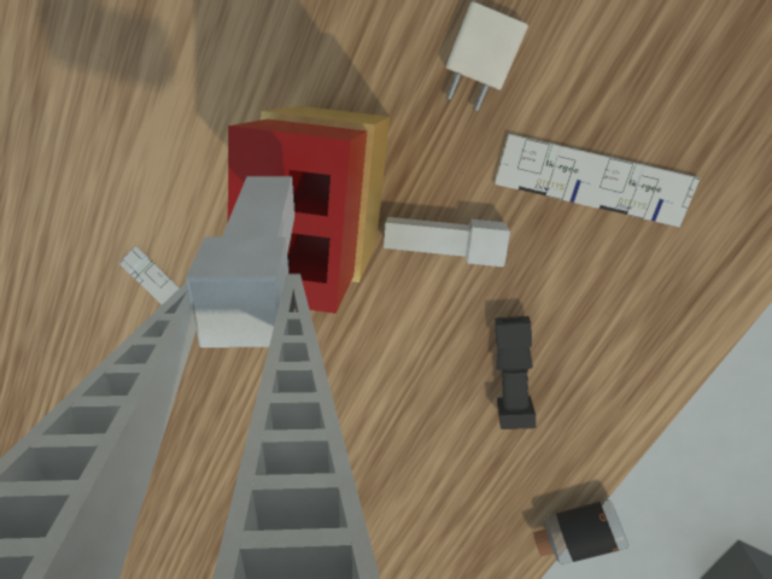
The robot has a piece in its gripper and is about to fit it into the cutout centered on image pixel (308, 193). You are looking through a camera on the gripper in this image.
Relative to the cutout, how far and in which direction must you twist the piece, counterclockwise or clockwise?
Twist it 4° clockwise.

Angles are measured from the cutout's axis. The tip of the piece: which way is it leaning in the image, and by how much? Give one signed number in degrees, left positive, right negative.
8°

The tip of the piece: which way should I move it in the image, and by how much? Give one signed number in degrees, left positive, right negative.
-8°

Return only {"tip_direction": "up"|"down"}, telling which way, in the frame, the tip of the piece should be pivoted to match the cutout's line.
{"tip_direction": "down"}

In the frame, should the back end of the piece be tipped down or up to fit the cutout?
up

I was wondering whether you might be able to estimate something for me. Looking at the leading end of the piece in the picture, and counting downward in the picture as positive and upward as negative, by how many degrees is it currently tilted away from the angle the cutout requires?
-13°

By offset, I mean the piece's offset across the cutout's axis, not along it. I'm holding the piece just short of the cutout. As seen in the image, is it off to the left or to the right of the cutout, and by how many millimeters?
To the left, 11.2 mm

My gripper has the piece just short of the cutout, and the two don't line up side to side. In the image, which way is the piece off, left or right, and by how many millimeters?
Left, 11.2 mm

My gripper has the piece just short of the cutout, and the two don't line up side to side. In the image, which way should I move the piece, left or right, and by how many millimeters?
Right, 11.2 mm

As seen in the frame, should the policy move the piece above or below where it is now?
Below

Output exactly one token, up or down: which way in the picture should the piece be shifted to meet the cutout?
down
